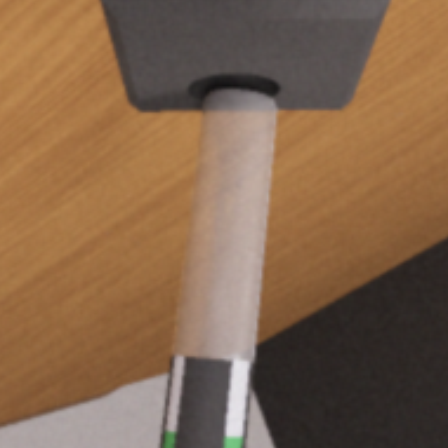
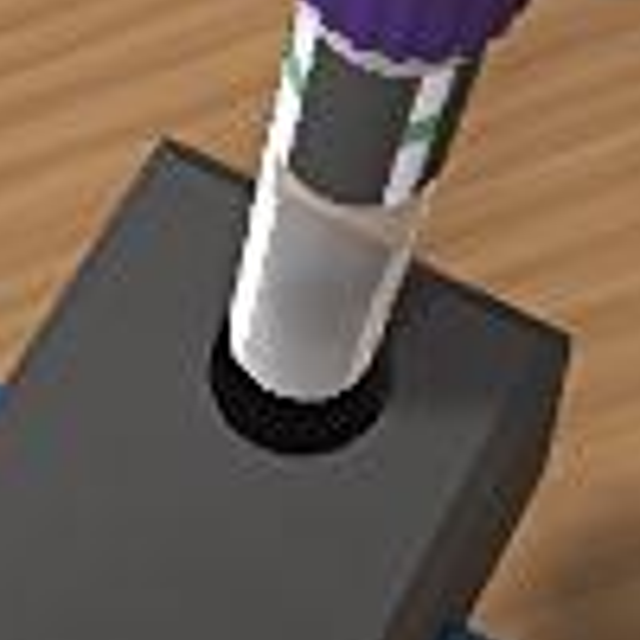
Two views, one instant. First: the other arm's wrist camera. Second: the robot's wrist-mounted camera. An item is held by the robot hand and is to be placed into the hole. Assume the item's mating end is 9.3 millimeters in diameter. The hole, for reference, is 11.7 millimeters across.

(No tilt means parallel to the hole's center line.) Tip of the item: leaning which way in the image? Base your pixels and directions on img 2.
Left
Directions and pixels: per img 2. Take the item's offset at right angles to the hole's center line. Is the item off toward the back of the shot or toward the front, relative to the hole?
Toward the back
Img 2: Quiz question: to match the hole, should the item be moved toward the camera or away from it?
Toward it
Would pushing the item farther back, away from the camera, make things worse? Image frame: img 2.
Yes
